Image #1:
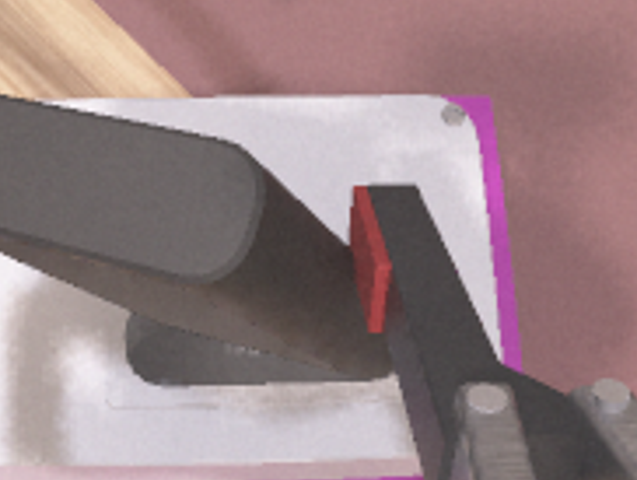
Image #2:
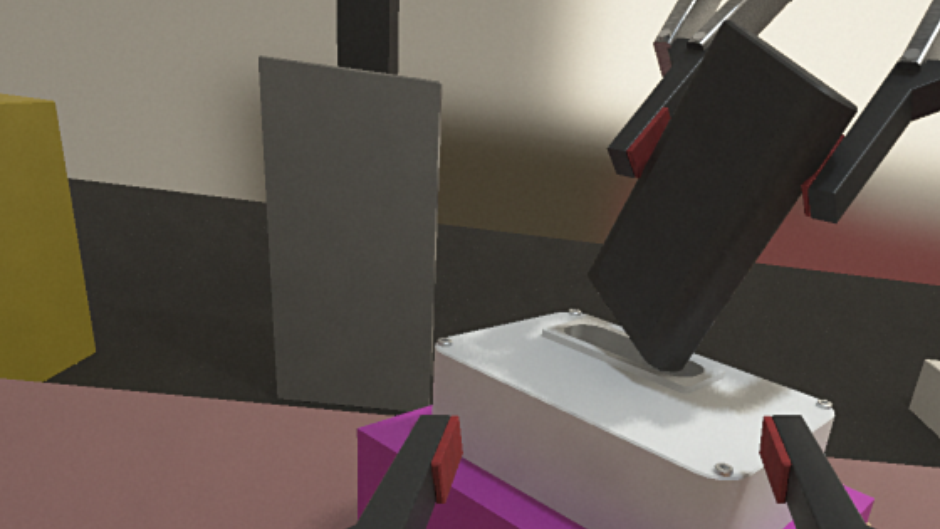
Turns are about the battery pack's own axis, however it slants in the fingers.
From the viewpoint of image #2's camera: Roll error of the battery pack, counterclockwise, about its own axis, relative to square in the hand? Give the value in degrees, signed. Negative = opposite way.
-18
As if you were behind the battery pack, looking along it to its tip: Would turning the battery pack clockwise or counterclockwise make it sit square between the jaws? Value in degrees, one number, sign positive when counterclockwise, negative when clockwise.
18
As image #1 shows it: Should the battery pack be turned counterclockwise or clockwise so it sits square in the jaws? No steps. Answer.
counterclockwise
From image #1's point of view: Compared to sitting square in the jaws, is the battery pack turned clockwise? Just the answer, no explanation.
yes
